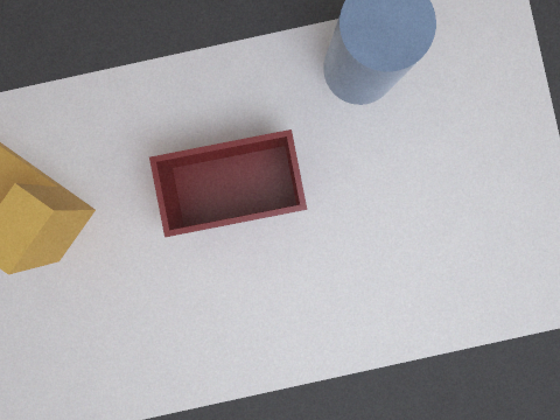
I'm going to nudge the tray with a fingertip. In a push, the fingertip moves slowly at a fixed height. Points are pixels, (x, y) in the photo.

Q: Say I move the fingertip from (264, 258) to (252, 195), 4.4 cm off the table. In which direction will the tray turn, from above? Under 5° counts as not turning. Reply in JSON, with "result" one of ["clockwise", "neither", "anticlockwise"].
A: {"result": "anticlockwise"}
